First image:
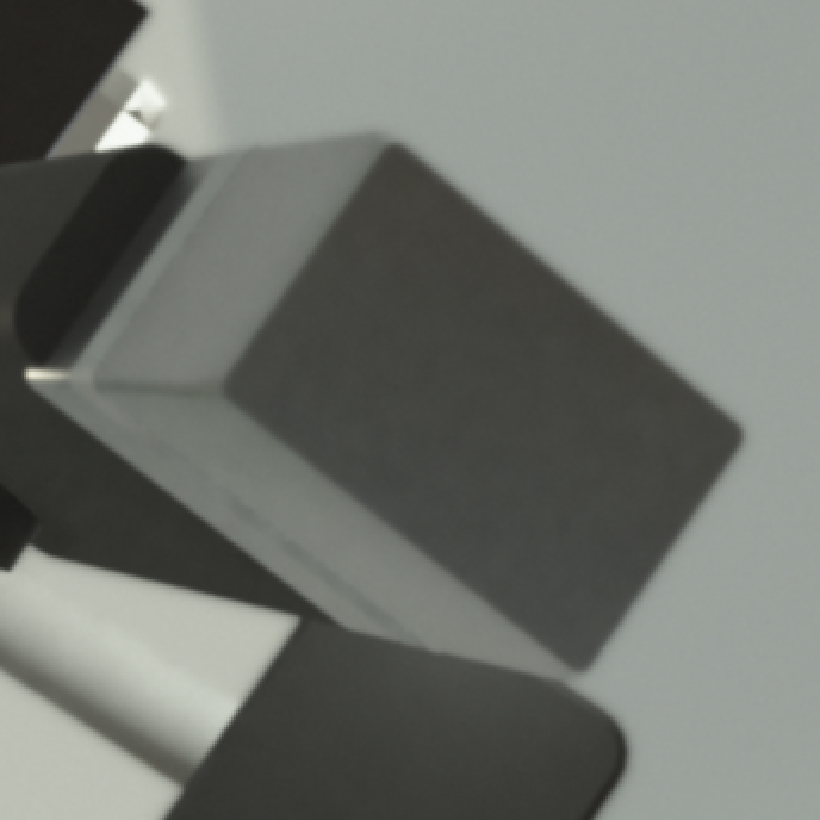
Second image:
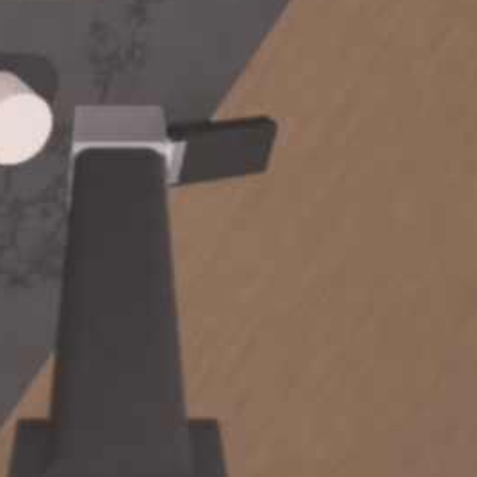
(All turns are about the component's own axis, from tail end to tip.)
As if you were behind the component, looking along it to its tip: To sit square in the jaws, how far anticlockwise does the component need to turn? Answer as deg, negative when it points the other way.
0
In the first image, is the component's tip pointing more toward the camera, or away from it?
Toward
